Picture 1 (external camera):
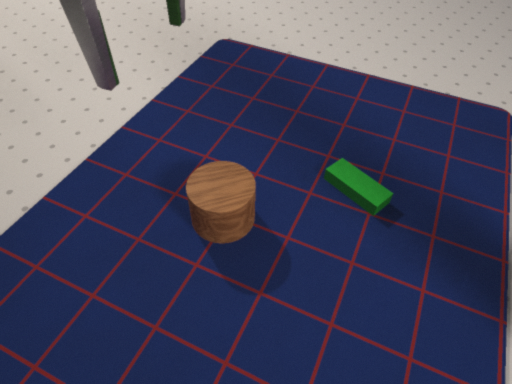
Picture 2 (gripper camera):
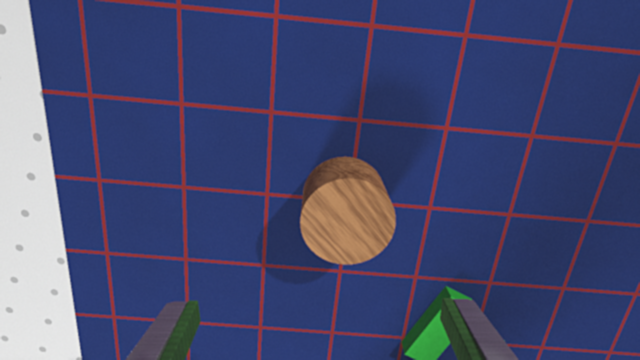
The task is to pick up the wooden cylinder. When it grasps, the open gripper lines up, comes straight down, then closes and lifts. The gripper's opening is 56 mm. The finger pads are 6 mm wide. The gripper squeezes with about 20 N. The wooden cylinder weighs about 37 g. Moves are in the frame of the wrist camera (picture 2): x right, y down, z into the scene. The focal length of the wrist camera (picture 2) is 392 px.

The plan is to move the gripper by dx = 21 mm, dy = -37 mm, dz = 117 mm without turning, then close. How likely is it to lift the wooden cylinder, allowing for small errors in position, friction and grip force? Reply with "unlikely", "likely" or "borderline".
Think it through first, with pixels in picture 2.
Open fingertips: [307, 168] and [412, 167]
Their height above the table: 12 mm
Way in: clear.
The fingers overlap it by 24 mm from their tips.
They only catch its edge, so the first finger pushes it aside.
Answer: unlikely

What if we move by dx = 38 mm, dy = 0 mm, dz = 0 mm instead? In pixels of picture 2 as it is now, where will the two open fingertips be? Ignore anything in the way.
[365, 310] and [605, 307]

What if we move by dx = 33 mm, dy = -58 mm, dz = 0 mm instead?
[341, 61] and [581, 59]

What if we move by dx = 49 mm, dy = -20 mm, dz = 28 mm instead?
[389, 214] and [572, 212]

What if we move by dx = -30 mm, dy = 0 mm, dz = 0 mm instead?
[72, 310] and [313, 307]
